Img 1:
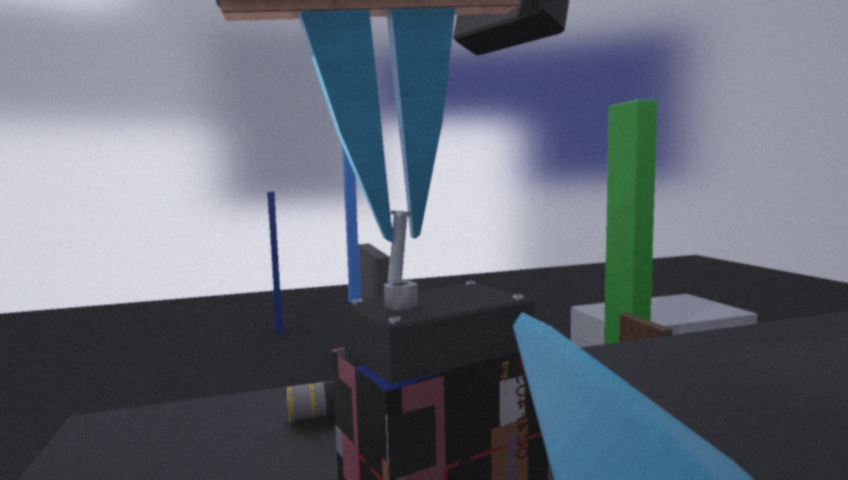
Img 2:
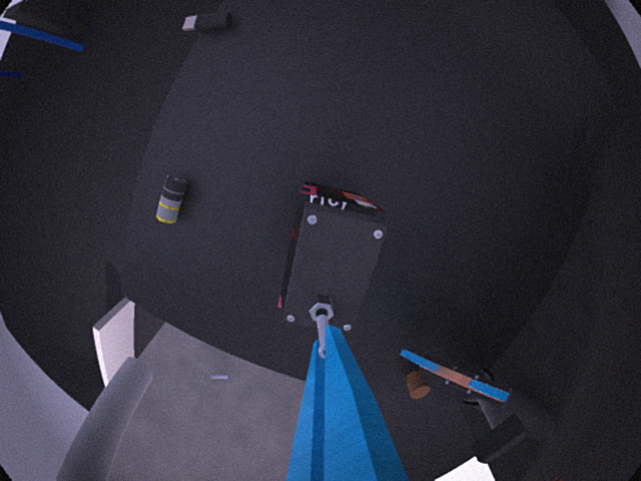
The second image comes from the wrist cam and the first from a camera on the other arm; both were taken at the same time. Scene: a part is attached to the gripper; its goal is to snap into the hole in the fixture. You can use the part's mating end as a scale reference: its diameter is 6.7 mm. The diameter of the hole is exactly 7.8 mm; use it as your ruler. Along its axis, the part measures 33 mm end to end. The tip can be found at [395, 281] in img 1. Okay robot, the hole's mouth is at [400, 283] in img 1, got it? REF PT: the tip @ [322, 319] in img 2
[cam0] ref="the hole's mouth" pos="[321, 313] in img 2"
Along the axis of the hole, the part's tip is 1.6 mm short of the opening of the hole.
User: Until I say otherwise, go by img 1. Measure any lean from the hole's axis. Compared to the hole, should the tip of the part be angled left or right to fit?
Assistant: Right.
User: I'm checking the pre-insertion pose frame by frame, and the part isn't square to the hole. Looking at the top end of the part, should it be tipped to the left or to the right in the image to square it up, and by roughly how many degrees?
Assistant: To the left, about 7°
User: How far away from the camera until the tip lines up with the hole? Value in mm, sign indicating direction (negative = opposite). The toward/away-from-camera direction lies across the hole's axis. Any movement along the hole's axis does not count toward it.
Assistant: 2.3
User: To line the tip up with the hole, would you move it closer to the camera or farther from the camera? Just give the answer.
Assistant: Farther
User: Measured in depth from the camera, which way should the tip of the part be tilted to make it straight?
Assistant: Away from the camera
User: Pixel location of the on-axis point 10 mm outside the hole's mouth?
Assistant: [399, 262]
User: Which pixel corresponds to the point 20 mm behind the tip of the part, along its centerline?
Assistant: [398, 238]
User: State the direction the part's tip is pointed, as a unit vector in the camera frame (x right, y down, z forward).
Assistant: [-0.09, 0.99, 0.09]
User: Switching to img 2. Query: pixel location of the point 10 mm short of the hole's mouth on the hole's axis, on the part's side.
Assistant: [322, 323]
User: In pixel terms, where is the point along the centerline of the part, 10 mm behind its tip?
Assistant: [323, 328]
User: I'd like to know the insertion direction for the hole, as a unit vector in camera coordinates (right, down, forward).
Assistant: [-0.03, -0.31, 0.95]
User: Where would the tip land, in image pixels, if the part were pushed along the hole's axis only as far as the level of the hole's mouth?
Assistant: [322, 317]
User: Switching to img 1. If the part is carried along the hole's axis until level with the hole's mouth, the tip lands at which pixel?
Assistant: [395, 284]
